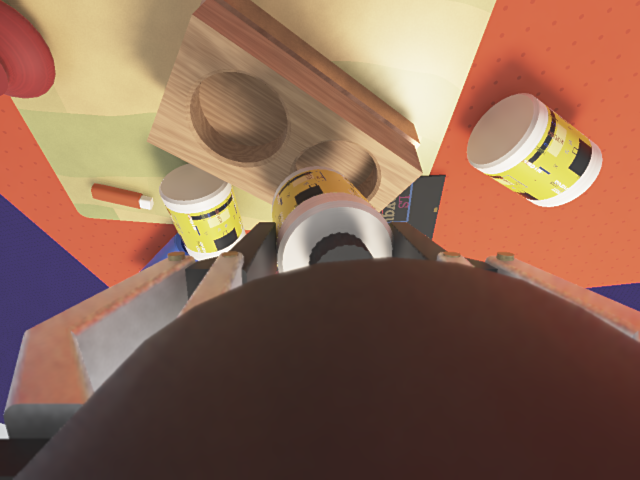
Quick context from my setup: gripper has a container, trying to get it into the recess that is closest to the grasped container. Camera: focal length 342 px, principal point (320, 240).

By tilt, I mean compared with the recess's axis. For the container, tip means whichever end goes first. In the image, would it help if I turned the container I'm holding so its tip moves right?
Yes

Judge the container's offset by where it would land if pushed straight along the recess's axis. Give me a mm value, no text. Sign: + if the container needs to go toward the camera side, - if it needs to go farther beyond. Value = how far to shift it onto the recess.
7.3

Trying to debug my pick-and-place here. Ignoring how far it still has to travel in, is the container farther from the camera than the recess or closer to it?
Farther

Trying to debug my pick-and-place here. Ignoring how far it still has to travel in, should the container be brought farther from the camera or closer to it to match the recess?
Closer

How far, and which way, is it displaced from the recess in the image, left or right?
11.6 mm left

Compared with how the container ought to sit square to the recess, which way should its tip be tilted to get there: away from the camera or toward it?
Toward it

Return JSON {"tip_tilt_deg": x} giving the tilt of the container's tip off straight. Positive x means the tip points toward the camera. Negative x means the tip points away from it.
{"tip_tilt_deg": -22}
